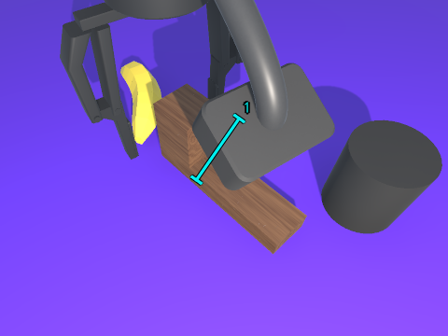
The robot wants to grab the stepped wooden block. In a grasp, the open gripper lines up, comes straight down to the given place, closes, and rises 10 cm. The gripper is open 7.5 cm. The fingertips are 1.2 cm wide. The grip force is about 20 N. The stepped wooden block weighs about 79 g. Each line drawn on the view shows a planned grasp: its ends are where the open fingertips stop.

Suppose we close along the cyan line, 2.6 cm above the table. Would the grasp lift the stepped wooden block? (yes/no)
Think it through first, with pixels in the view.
Open fingertips: [196, 179] and [239, 118]
Way in: clear.
The fingers overlap it by 3.4 cm from their tips.
They meet a corner or a slope.
That's too steep for friction to hold.
Answer: no
